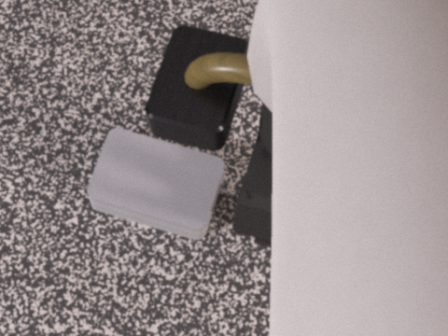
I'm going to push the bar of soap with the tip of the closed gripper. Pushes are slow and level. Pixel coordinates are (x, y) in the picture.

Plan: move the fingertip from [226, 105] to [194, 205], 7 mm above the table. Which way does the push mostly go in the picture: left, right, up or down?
down

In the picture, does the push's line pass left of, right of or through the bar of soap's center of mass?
Right of it

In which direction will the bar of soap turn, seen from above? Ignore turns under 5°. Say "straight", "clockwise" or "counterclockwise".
clockwise
